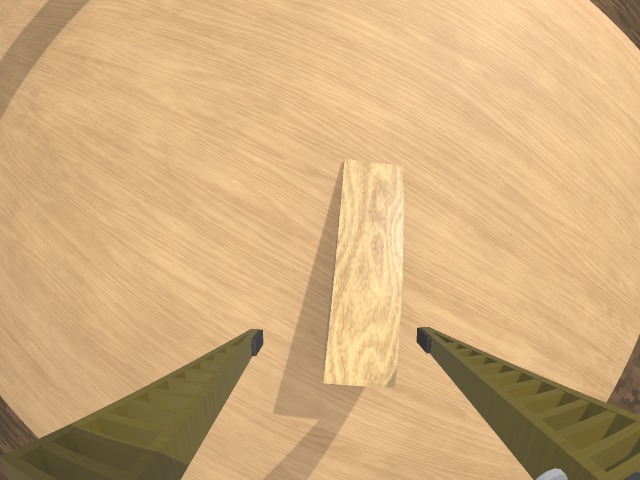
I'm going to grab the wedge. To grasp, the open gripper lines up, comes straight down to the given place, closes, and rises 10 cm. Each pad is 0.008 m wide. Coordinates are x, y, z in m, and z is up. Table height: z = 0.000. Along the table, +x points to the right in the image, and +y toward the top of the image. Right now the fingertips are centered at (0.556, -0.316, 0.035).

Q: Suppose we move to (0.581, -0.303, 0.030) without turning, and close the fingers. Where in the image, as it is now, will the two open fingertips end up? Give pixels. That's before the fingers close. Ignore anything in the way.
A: (313, 309) and (459, 305)

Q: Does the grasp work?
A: Yes.
